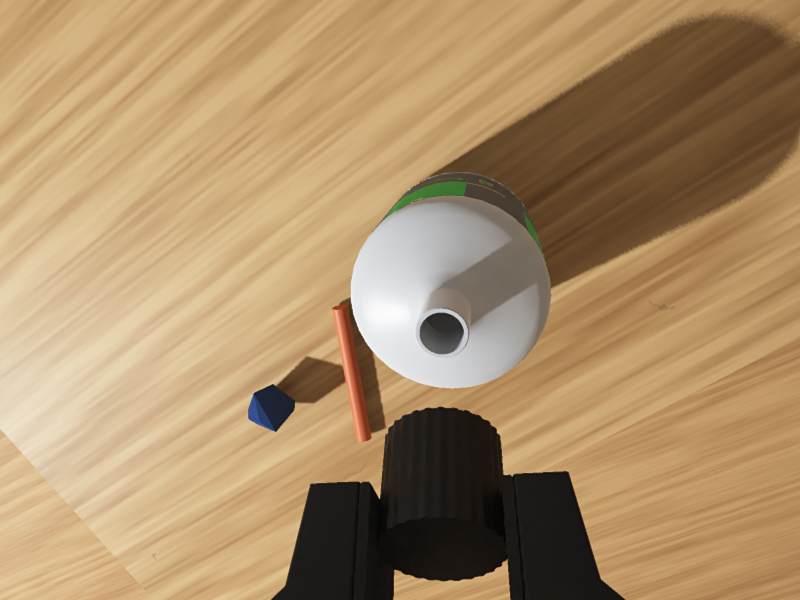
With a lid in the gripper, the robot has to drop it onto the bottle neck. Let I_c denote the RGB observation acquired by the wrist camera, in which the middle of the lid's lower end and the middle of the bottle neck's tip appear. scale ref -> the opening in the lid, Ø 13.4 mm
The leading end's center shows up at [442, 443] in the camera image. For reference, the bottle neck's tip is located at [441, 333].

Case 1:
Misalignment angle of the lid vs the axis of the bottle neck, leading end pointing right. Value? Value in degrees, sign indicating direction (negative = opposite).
-7
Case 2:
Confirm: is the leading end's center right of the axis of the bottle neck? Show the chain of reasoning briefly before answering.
Leading end at [442, 443], bottle neck at [441, 333]
Gap along the axis ≈ 46.7 mm
Pushed straight on, it lands at [456, 336]
Its miss has a component of 15.4 px right
Scale that way ≈ 4.5 px/mm
Offset = 15.4 / 4.5 = 3.4 mm
Final answer: yes
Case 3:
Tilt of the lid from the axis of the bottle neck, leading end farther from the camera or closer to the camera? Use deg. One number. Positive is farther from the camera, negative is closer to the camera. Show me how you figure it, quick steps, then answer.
Leading end at [442, 443]
10 mm back along its center line: [442, 500]
If it were straight, that would be at [437, 479]
The difference has a component of 23.9 px farther from the camera
At about 5.97 px/mm, that's 23.9 / 5.97 = 4.0 mm
Its tail end leans asin(4.0 / 10) = 24° that way, so its leading end points closer to the camera
Final answer: -24
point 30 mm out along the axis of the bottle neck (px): [430, 392]
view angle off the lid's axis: 54°
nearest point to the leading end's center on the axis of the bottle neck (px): [421, 438]
